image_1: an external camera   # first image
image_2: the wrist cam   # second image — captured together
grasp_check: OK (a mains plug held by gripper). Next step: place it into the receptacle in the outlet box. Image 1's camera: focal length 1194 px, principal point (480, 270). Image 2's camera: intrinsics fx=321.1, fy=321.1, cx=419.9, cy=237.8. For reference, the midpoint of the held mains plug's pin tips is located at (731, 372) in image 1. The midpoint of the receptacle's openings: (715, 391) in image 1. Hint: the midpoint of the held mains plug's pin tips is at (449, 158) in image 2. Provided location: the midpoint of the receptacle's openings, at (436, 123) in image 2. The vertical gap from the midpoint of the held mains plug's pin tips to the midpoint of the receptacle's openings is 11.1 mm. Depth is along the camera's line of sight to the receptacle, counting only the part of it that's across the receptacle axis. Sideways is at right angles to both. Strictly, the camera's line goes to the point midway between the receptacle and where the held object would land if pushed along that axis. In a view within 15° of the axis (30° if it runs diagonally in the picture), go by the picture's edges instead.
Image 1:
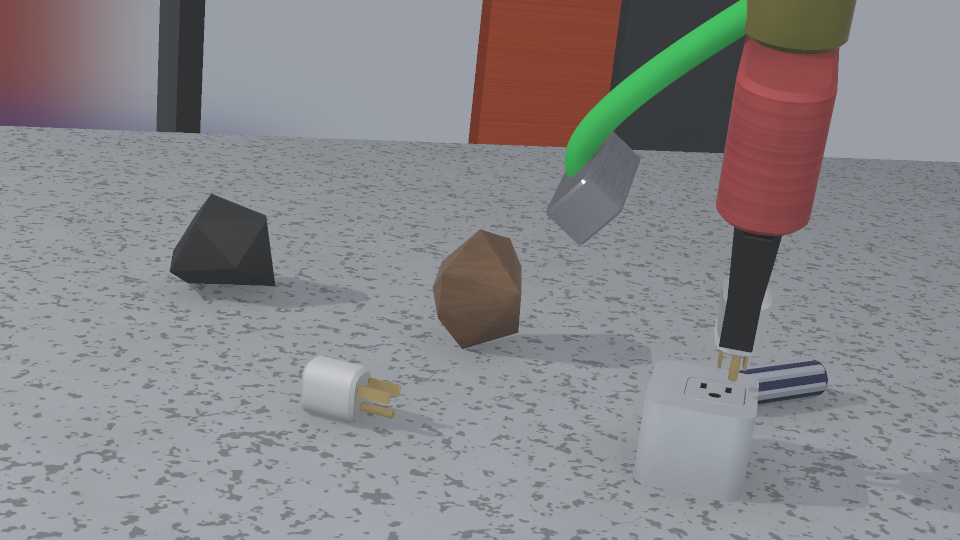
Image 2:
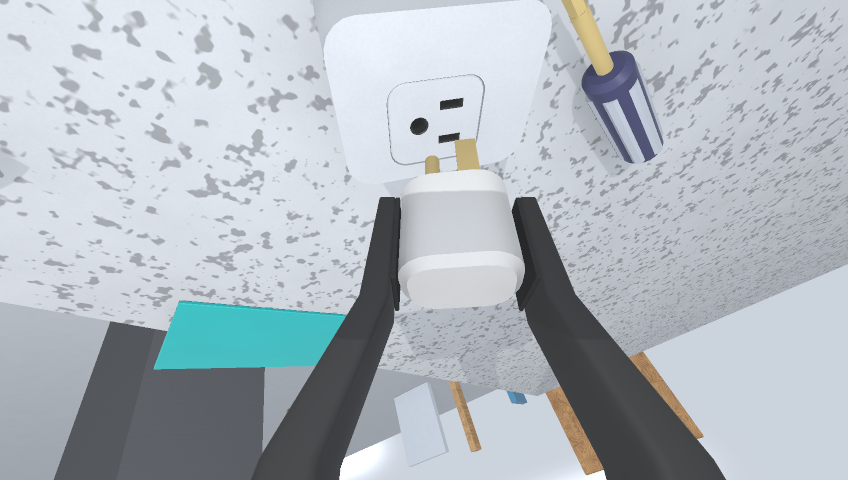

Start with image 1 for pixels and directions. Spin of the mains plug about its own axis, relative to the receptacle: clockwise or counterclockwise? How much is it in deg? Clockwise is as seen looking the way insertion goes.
7° counterclockwise

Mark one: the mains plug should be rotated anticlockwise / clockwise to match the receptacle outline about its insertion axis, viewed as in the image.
clockwise

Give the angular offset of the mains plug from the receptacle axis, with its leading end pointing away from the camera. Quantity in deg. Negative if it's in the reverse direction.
16

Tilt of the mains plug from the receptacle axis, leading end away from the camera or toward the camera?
away

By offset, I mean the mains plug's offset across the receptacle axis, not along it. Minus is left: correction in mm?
-6.5 mm
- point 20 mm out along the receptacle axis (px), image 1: (721, 354)
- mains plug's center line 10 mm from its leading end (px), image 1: (735, 356)
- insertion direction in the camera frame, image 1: [-0.10, 0.96, 0.28]
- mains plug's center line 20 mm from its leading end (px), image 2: (453, 200)
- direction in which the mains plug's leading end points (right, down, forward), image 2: [0.00, -0.78, 0.63]
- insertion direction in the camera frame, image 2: [-0.27, -0.74, 0.61]
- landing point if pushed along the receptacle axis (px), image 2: (439, 140)
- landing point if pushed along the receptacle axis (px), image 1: (728, 392)
